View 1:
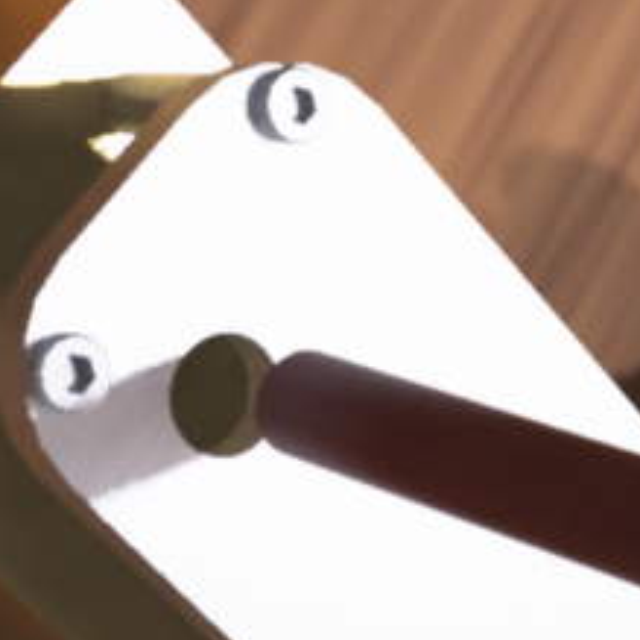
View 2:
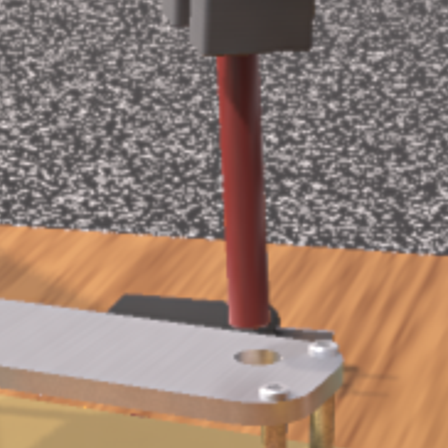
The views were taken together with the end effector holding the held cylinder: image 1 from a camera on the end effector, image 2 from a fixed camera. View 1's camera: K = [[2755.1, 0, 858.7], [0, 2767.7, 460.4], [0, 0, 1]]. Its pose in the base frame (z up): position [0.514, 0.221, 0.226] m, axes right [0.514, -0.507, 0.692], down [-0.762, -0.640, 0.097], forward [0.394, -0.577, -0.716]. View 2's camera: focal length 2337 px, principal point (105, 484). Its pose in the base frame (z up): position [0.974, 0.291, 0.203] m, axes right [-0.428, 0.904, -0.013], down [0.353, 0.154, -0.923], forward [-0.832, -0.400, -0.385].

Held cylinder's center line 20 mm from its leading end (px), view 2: (245, 223)
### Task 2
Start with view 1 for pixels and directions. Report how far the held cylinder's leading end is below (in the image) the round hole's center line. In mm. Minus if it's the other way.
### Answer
0
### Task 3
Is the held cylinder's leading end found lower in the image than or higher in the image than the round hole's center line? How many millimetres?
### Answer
0 mm
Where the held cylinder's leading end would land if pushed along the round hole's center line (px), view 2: (249, 358)
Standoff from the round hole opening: 7 mm
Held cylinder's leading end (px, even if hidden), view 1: (299, 402)
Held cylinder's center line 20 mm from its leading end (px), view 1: (465, 459)
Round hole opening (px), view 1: (226, 395)
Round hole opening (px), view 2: (258, 357)
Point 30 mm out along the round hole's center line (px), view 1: (468, 432)
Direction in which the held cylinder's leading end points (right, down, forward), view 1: [-0.69, -0.21, 0.69]
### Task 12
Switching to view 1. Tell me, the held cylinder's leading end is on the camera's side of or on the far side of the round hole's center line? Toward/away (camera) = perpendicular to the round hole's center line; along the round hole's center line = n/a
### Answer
Far side
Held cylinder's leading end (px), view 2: (250, 324)
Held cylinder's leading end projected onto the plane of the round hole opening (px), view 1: (248, 394)
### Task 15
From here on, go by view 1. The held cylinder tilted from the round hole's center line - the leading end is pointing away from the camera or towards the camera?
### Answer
Towards
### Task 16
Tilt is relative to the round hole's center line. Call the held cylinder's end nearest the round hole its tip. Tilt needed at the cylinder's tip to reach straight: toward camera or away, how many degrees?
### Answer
Away, 1.9°
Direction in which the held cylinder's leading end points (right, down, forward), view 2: [0.06, 0.96, 0.29]
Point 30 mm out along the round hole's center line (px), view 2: (260, 208)
